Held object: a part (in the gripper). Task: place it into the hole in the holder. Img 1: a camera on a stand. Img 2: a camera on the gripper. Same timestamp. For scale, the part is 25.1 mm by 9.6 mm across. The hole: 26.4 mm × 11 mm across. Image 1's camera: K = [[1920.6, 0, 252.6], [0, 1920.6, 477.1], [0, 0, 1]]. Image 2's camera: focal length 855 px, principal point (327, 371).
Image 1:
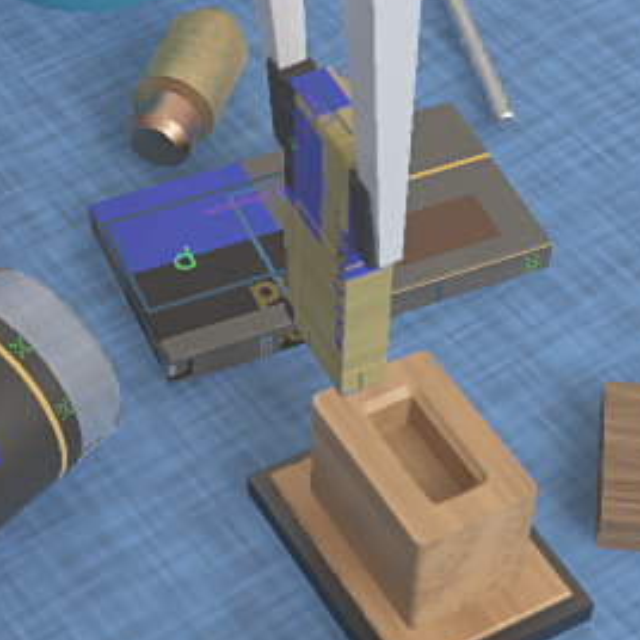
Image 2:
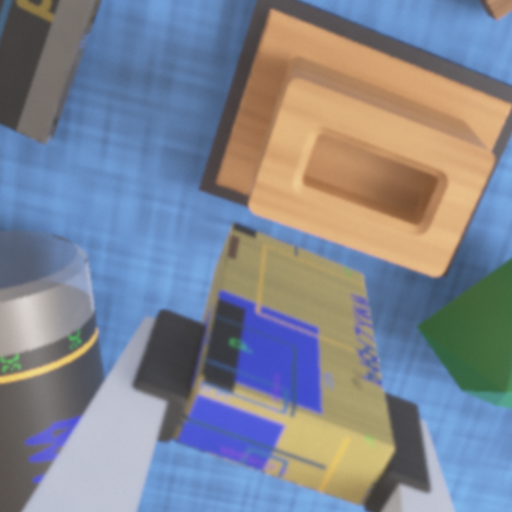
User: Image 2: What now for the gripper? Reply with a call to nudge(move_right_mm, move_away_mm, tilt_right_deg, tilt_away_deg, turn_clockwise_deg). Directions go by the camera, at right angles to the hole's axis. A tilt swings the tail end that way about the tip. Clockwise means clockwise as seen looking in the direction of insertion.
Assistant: nudge(17.1, -7.2, 0, 0, -3)
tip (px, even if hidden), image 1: (334, 347)
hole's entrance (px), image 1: (422, 443)
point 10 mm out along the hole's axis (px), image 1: (425, 411)
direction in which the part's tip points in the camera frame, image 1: [0.01, 0.62, 0.79]
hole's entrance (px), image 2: (370, 183)
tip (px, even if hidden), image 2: (289, 270)
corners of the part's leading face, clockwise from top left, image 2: (235, 223), (359, 274), (340, 313), (218, 265)
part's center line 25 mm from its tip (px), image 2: (287, 328)
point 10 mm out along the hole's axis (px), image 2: (374, 197)
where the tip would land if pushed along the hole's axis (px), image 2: (290, 226)
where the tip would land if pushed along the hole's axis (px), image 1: (331, 429)

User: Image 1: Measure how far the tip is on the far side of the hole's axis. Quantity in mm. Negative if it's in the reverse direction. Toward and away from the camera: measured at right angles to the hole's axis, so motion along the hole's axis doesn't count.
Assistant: 2

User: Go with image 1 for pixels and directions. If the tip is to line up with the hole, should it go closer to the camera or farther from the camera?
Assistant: closer
